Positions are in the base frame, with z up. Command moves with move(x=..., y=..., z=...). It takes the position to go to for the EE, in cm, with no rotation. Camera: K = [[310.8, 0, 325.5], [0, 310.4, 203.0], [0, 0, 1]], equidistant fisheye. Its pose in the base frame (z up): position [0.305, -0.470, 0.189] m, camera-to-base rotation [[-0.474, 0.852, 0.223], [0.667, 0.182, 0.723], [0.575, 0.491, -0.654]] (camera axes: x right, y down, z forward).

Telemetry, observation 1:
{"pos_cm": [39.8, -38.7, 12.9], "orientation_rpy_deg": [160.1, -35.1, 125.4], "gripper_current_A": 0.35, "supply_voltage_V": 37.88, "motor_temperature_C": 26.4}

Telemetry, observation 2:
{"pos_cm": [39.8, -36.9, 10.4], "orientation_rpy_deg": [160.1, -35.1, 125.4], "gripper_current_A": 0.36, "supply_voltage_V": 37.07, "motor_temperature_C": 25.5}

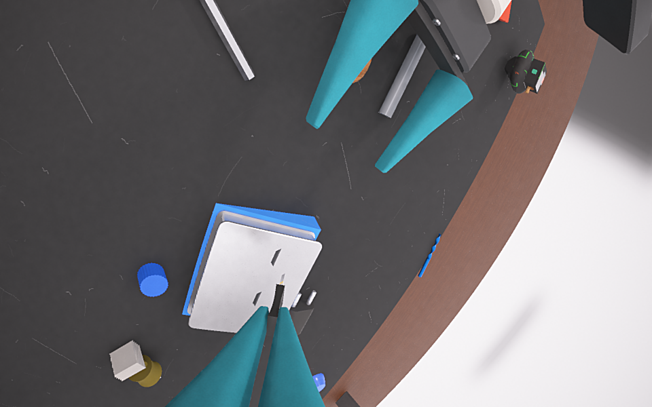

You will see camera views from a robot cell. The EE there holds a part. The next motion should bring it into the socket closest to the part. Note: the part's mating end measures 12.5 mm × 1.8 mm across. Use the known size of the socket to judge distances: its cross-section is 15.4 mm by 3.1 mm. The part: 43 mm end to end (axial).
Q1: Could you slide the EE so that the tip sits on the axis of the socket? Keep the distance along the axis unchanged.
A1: move(x=39.7, y=-36.7, z=10.5)
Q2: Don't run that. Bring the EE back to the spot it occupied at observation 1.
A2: move(x=39.8, y=-38.7, z=12.9)
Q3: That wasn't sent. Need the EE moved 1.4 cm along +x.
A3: move(x=41.2, y=-36.9, z=10.4)
